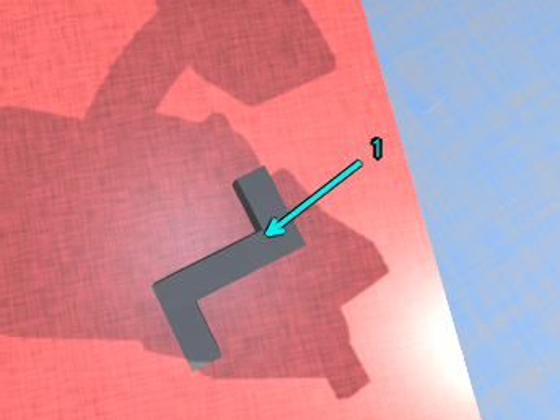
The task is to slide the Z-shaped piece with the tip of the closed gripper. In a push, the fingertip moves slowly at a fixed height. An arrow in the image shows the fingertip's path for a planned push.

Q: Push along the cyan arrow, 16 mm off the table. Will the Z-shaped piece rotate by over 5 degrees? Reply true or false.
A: false
